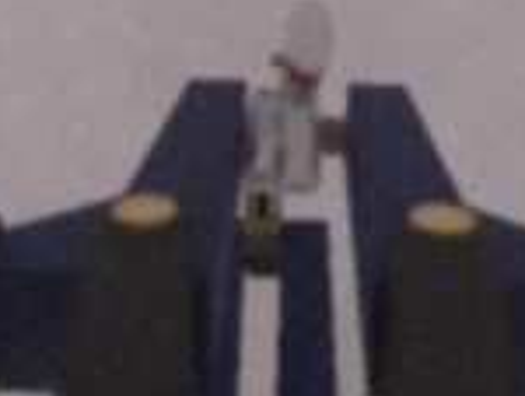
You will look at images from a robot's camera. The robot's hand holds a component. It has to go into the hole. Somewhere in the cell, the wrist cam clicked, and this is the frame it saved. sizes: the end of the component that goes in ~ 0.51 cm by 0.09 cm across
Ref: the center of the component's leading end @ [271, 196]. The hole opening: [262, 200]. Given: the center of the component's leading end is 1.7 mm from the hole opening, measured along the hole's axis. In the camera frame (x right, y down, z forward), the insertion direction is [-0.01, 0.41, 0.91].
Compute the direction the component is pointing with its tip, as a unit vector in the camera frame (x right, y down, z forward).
[-0.09, 0.36, 0.93]
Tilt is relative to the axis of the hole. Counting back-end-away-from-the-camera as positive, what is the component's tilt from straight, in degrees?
-3 degrees
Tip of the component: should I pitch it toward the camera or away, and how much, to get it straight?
Toward, 3°
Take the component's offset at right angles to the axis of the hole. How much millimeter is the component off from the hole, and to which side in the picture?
1.2 mm to the right
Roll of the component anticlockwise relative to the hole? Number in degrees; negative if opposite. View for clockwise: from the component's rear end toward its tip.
0
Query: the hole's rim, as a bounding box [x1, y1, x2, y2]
[257, 181, 267, 218]
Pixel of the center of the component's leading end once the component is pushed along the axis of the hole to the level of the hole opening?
[271, 200]
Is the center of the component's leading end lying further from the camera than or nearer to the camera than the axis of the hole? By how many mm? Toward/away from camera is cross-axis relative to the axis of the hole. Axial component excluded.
nearer, 0.2 mm
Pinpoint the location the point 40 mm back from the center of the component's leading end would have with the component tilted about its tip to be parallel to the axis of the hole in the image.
[267, 57]
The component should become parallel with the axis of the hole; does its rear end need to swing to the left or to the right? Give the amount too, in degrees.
left, 4 degrees
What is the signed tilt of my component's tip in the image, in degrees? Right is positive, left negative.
-4°
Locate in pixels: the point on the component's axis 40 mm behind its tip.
[299, 79]
